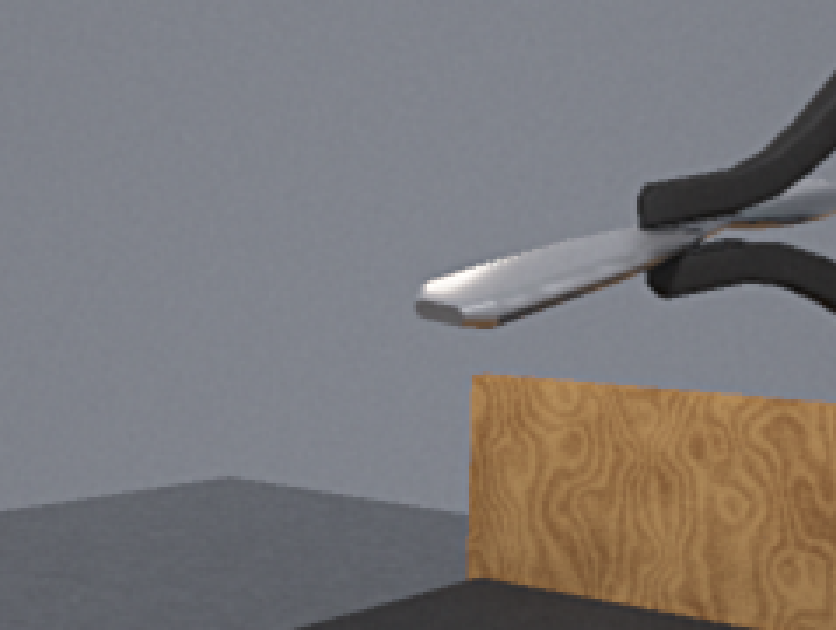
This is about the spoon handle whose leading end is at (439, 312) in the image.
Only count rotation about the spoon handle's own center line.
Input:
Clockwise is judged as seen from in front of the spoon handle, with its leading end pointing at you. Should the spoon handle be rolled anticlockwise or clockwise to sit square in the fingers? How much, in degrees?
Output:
anticlockwise, 10 degrees

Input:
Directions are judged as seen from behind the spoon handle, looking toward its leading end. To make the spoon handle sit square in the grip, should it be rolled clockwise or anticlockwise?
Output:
clockwise

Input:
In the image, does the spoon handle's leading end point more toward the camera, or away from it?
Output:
toward
